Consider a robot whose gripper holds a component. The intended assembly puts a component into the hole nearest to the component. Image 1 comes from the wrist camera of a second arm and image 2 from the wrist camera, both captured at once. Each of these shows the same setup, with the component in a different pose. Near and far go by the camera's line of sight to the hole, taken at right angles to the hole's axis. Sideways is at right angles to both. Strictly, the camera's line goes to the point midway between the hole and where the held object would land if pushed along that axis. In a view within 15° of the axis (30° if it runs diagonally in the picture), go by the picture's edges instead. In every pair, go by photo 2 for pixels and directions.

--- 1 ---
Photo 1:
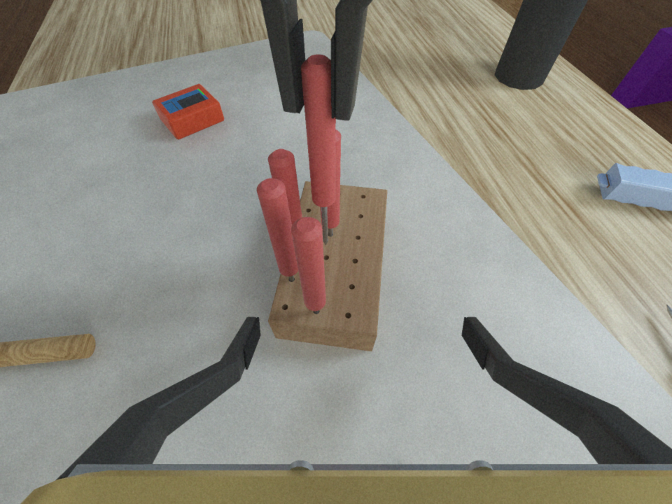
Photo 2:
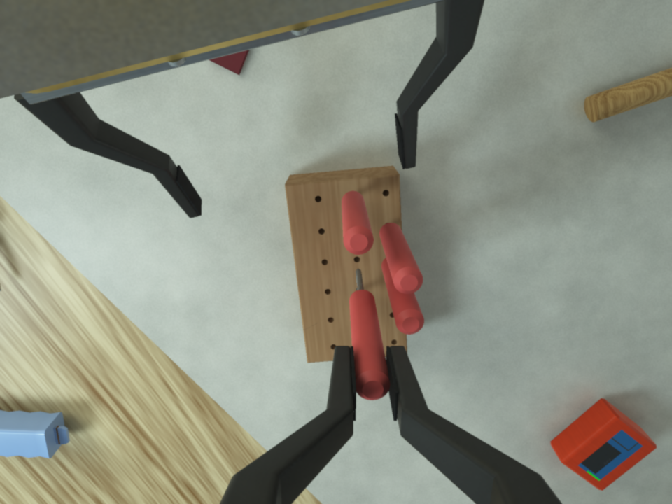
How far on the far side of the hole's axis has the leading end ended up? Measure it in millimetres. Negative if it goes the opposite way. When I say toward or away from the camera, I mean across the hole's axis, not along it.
0.0

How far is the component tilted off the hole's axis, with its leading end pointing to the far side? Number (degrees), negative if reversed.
0.0
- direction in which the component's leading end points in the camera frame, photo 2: [0.00, -0.33, 0.94]

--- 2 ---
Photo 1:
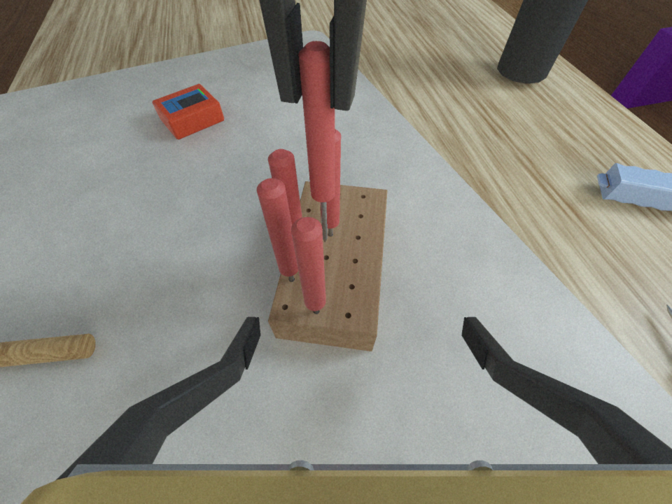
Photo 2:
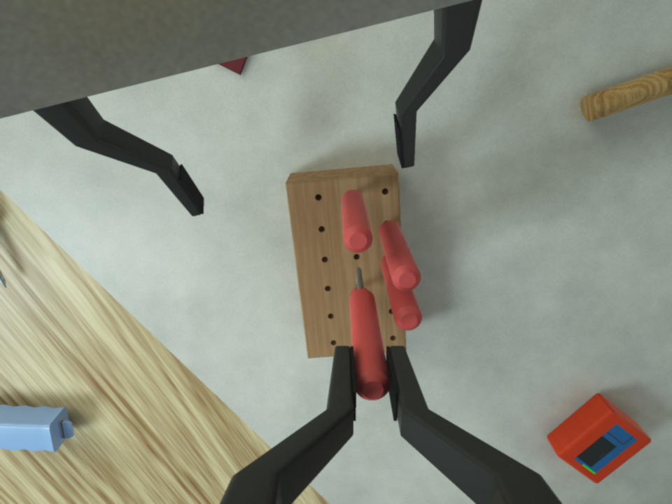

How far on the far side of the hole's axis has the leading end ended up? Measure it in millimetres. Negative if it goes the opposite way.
-0.9

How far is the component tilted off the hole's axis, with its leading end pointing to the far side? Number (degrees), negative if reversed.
0.0
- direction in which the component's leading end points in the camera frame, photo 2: [0.00, -0.34, 0.94]

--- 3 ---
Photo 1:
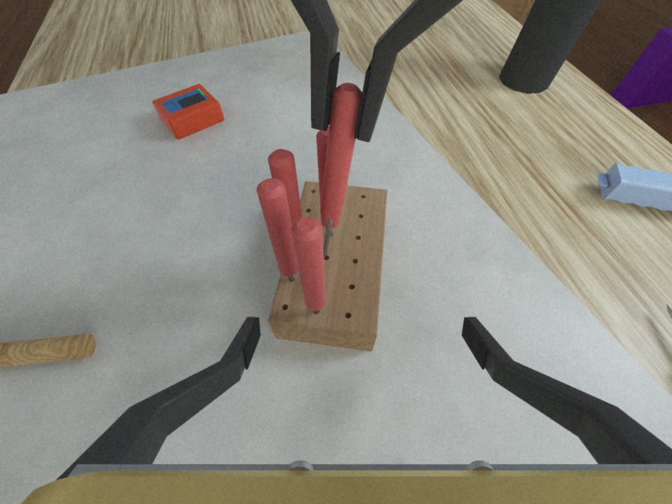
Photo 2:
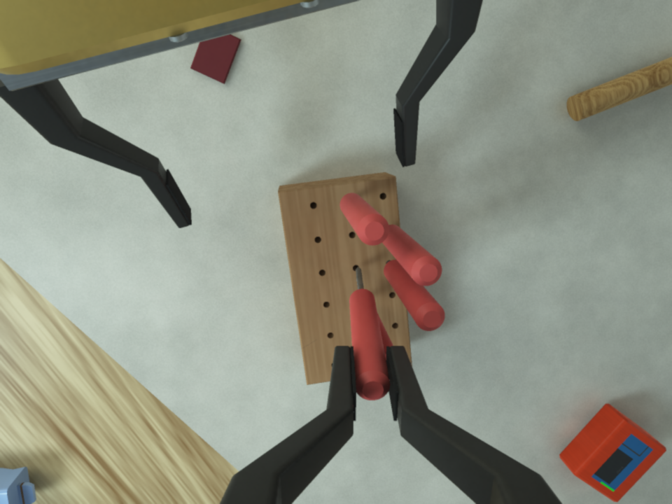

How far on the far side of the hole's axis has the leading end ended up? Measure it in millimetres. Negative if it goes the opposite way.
-0.3

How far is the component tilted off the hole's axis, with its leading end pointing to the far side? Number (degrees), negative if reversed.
-3.2
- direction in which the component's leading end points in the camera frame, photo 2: [0.00, -0.34, 0.94]

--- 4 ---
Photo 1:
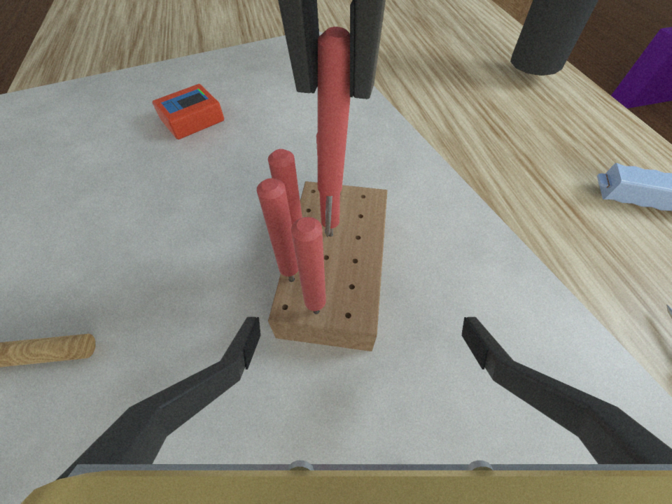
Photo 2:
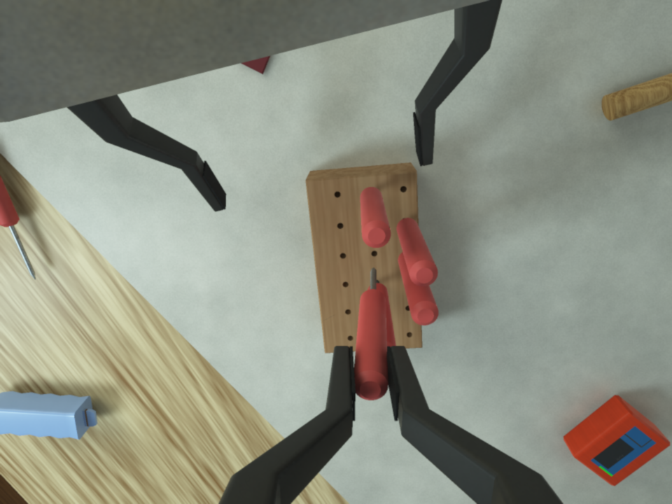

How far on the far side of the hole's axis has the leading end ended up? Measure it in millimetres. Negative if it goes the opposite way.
-0.5

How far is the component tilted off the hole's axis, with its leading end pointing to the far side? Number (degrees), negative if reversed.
0.4
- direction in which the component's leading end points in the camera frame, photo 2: [0.09, -0.34, 0.94]
